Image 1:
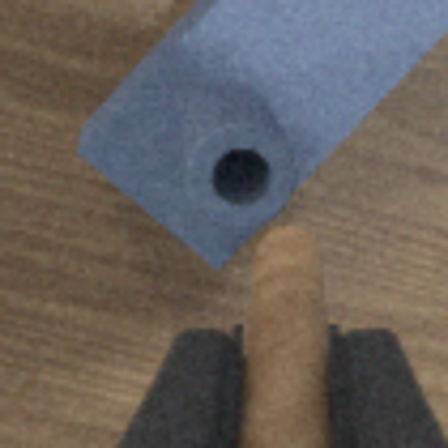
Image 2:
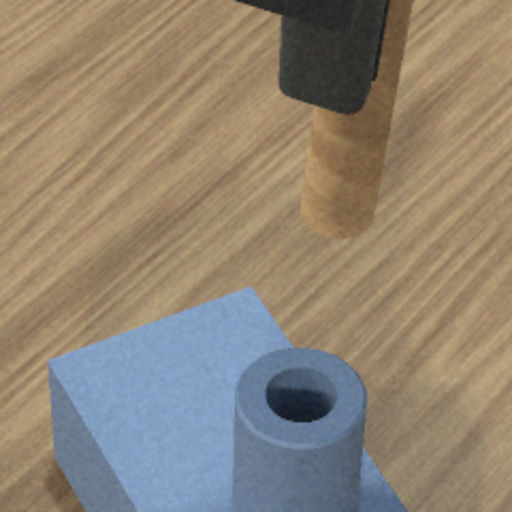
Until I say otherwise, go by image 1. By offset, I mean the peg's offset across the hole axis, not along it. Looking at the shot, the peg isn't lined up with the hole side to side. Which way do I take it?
Left
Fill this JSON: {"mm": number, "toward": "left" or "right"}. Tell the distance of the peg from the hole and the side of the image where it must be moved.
{"mm": 2, "toward": "left"}
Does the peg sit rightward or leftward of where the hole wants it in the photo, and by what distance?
Rightward, 2 mm
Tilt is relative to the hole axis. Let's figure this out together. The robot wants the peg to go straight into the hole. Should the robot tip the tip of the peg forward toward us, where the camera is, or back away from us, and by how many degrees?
Back away from us, 3 degrees.
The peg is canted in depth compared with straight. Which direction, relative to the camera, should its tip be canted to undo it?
Away from the camera
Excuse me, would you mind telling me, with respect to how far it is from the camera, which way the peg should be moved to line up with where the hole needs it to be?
Nearer the camera
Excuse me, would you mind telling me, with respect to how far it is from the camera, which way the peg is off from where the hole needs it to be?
Too far from the camera
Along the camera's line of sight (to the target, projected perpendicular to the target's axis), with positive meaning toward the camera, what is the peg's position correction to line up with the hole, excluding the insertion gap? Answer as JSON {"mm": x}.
{"mm": 2}
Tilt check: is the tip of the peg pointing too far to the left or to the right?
right
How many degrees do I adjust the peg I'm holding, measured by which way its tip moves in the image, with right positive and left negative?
-8°
